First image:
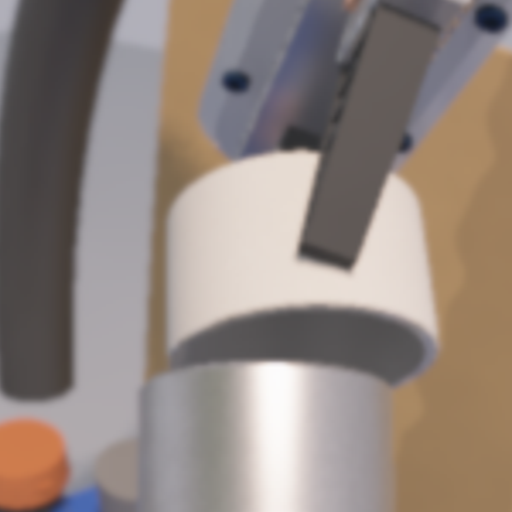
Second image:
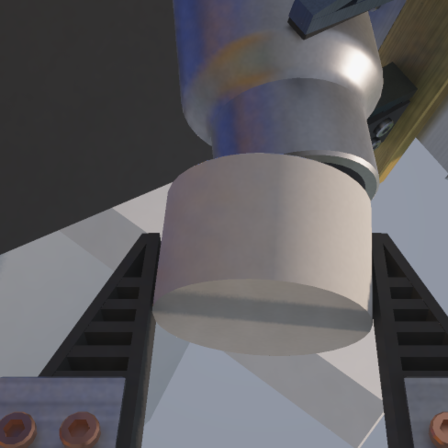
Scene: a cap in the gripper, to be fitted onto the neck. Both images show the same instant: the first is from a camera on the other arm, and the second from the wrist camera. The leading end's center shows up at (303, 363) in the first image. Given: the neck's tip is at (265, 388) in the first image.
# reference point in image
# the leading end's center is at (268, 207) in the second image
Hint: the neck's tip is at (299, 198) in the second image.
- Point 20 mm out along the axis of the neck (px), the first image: (265, 224)
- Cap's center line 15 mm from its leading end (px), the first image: (296, 257)
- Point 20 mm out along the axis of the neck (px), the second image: (316, 305)
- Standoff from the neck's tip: 4.6 mm
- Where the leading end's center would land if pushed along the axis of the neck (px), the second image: (265, 183)
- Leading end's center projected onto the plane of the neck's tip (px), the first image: (304, 400)

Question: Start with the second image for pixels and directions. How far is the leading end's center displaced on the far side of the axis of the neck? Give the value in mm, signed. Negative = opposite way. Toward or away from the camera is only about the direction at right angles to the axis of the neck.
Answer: -7.0

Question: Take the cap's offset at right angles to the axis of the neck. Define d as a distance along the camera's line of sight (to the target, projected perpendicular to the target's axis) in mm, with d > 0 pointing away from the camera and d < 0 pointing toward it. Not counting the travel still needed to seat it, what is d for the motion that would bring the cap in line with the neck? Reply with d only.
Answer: 7.0

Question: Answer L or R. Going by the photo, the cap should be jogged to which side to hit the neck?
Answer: R

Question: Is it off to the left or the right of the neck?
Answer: left
